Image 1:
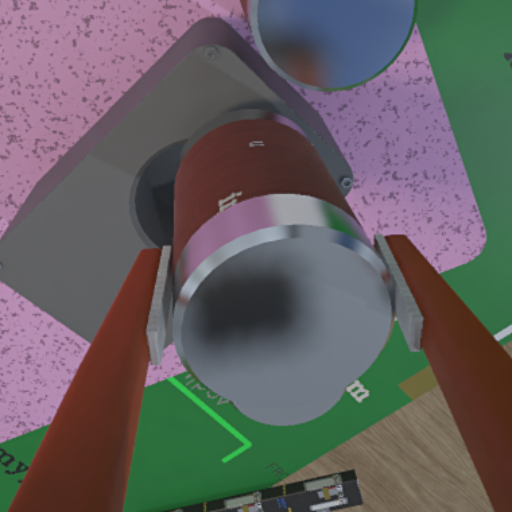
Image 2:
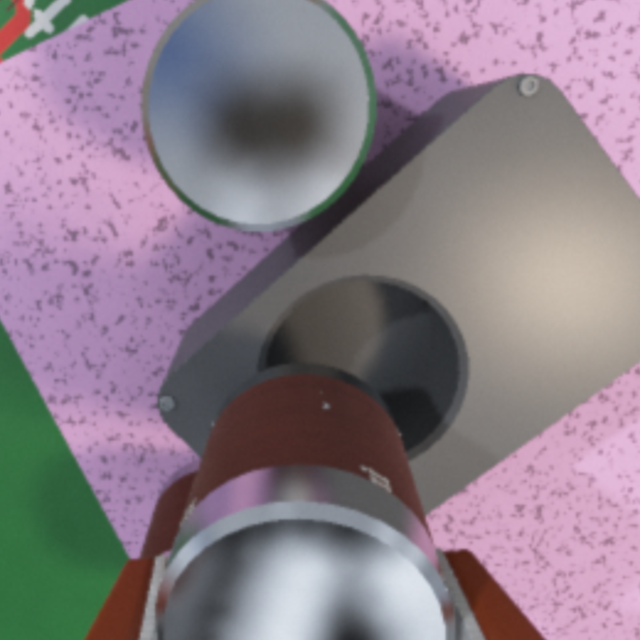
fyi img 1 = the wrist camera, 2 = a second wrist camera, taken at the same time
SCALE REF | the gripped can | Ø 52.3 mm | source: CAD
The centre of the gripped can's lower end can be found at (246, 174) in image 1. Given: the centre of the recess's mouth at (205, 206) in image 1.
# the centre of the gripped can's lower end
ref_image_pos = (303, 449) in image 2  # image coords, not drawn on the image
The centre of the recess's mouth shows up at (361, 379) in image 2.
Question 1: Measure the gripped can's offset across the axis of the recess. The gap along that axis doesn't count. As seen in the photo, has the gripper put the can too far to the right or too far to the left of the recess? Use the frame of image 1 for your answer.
It has put it too far to the right.
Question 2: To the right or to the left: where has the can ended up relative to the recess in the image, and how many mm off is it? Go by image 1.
To the right, 16.4 mm
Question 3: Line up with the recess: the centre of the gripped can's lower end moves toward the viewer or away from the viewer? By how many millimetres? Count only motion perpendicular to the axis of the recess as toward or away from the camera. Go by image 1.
17.4 mm away
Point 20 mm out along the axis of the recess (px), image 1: (204, 236)
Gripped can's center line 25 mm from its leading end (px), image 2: (303, 494)
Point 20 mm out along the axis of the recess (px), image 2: (372, 406)
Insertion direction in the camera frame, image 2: [0.04, -0.33, 0.94]
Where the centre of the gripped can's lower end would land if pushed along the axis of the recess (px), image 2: (302, 435)
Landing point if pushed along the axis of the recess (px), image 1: (245, 163)
